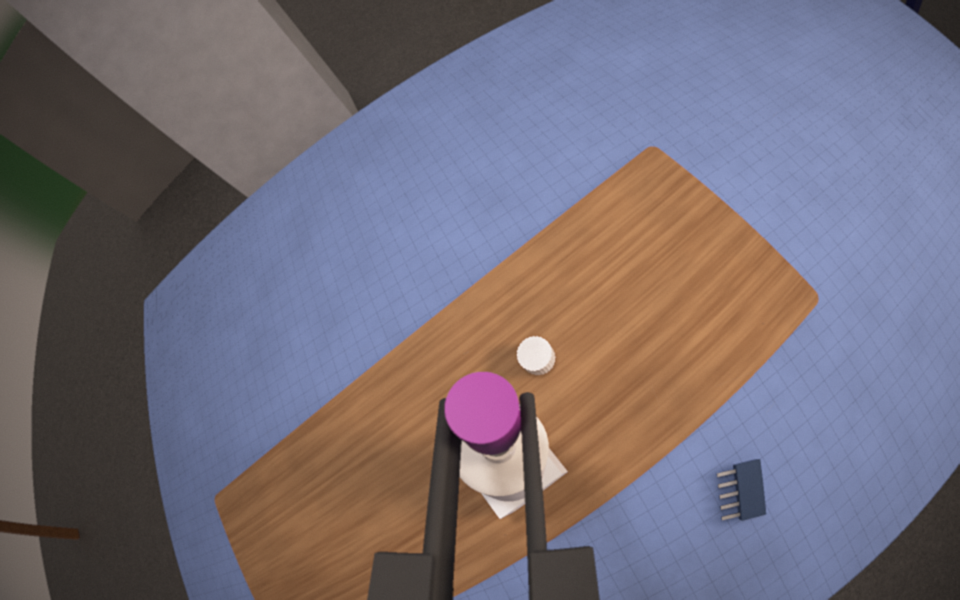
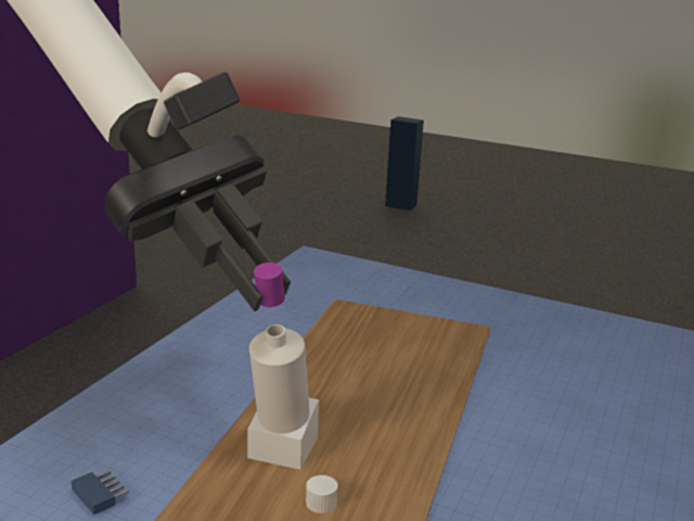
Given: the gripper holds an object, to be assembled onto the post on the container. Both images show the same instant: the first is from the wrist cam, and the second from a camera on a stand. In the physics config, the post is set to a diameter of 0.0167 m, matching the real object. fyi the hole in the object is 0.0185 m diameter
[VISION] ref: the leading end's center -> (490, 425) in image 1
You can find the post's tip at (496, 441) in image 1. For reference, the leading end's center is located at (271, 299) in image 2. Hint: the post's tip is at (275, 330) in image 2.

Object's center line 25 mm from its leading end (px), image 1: (482, 409)
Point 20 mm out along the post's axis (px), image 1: (491, 432)
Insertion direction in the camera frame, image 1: [0.12, 0.49, 0.87]
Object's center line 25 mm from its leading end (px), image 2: (268, 274)
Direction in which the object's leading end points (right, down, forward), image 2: [0.03, 0.82, 0.57]
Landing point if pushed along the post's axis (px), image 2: (274, 331)
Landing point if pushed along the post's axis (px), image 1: (498, 441)
